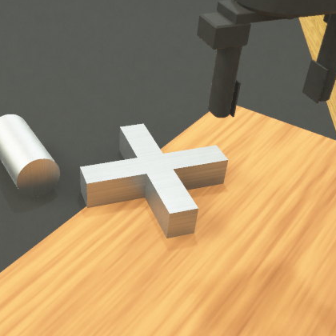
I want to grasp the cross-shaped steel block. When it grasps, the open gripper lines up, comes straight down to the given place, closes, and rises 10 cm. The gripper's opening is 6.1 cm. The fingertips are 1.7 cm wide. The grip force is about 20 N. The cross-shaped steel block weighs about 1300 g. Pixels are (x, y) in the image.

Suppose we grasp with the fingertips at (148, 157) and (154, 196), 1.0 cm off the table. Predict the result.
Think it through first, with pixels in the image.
Way in: a finger hits the cross-shaped steel block at (145, 135).
Answer: A finger hits the cross-shaped steel block on the way in.
